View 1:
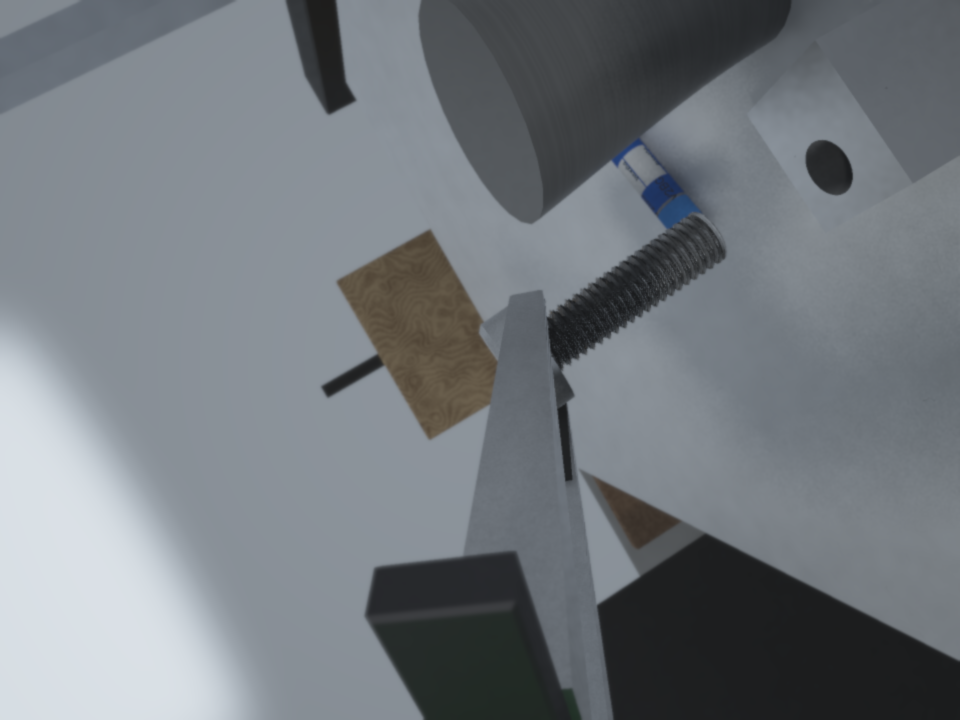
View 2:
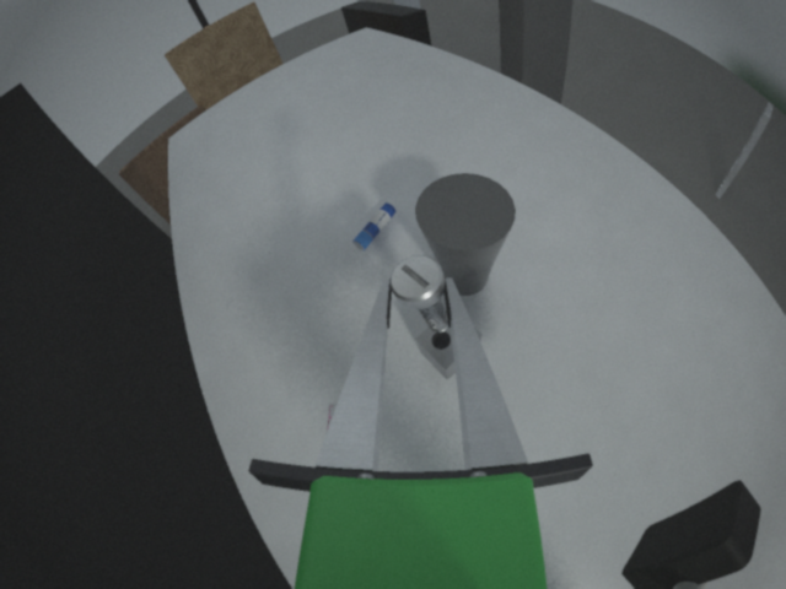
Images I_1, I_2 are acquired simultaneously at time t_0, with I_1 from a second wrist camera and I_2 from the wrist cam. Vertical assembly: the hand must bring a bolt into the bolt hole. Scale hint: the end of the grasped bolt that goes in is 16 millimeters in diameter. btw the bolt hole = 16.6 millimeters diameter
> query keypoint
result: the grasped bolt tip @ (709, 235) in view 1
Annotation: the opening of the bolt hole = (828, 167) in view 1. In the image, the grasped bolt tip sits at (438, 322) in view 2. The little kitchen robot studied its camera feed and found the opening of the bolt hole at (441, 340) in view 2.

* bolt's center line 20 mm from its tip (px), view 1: (647, 277)
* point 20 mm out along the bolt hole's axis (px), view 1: (770, 202)
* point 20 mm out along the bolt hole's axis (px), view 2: (439, 332)
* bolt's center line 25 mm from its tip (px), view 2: (431, 308)
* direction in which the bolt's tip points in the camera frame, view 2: [0.33, 0.49, 0.81]
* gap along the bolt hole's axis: 39.9 mm
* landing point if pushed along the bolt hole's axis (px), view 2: (441, 339)
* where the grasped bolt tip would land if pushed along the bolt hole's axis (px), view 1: (826, 166)
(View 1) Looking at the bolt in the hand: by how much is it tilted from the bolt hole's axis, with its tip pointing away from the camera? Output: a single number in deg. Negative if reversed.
-8
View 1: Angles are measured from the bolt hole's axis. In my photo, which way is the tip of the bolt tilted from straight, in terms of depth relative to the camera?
Toward the camera
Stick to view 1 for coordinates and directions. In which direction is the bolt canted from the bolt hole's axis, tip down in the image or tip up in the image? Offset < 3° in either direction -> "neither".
up
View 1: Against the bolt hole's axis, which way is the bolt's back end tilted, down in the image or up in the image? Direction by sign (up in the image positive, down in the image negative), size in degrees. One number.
-4
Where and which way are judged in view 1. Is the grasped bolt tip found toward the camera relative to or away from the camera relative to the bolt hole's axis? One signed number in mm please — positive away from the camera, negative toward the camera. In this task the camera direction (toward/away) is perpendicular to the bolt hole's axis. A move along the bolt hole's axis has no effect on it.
+0.2
